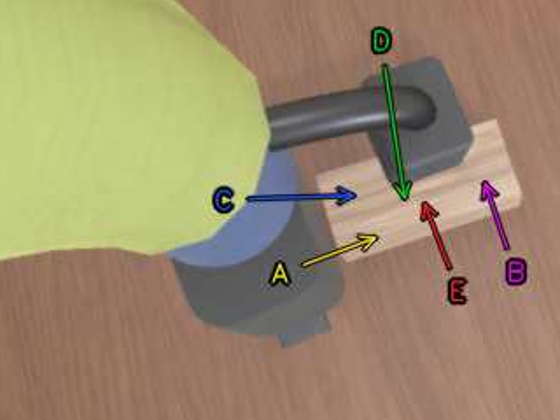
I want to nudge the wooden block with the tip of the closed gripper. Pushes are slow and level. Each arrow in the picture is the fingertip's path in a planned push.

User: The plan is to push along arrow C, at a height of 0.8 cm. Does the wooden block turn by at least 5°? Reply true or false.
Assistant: false

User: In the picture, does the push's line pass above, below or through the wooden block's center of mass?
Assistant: Through it

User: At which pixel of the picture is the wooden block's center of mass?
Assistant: [420, 191]

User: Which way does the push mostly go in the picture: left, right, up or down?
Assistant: right

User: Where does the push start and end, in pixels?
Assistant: From [248, 198] to [352, 195]
